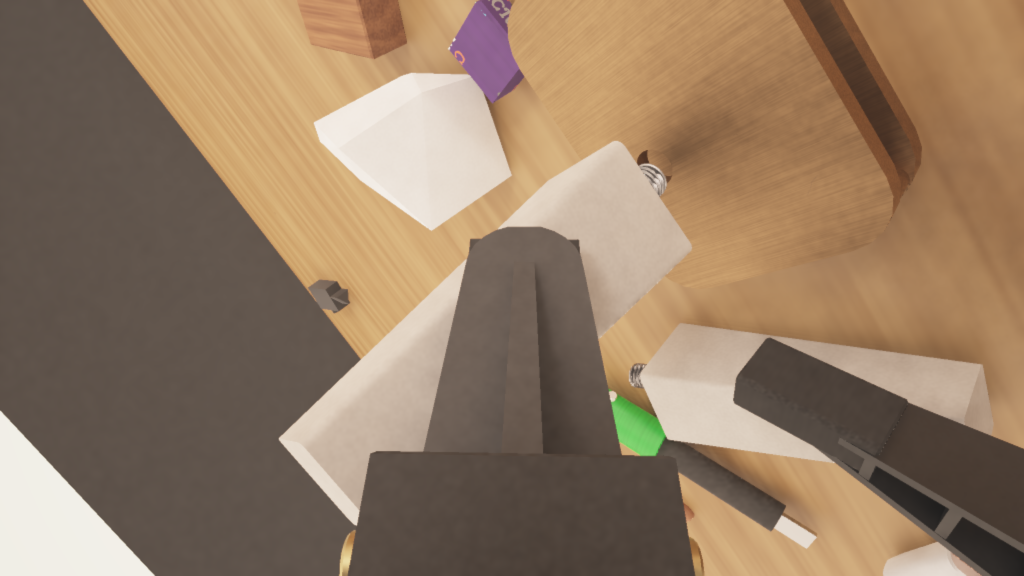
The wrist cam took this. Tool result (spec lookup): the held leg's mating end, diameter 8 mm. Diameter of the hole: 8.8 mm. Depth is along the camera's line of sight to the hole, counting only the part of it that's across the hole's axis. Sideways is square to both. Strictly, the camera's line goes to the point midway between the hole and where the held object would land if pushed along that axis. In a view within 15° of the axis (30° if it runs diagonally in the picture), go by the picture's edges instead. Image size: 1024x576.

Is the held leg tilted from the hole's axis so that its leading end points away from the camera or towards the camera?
towards
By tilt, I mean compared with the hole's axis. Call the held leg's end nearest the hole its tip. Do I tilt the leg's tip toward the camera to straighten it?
No.
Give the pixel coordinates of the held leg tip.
(651, 178)
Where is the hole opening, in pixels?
(654, 168)
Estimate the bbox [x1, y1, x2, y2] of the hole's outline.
[636, 149, 672, 185]
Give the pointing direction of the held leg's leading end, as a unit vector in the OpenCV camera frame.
[0.64, -0.58, 0.50]
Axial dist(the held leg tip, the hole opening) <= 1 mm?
no
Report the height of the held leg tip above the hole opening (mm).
3.8 mm
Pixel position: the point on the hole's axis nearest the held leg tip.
(645, 175)
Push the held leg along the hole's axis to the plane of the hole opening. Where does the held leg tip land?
(660, 170)
